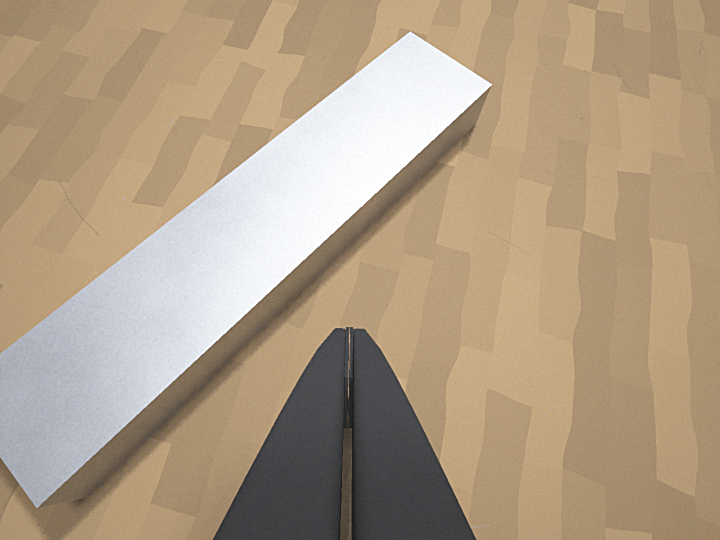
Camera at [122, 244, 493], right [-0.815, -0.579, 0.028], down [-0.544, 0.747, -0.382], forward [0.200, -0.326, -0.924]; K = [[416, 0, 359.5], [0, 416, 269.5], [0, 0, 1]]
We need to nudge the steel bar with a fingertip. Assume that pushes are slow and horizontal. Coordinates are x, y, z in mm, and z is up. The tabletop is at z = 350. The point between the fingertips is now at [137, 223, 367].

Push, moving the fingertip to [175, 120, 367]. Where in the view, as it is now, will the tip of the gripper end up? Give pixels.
[421, 88]

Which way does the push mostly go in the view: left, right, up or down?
up

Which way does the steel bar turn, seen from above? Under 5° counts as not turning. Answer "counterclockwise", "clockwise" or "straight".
counterclockwise
